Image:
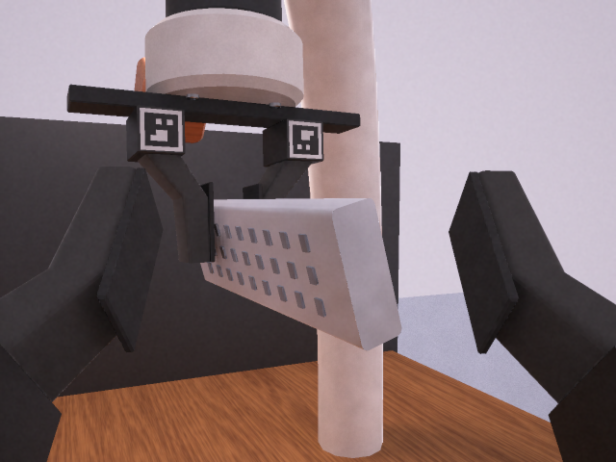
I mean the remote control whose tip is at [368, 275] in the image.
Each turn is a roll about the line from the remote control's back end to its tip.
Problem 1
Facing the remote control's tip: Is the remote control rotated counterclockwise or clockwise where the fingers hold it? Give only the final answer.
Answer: Counterclockwise
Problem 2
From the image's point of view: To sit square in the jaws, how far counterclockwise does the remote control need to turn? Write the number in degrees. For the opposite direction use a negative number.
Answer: -16
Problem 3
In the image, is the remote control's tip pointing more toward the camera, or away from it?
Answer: Toward
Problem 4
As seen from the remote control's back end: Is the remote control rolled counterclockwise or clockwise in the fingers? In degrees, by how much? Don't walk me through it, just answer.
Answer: 16° clockwise
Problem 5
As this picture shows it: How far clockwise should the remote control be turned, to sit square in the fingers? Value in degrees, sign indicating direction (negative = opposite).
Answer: 16
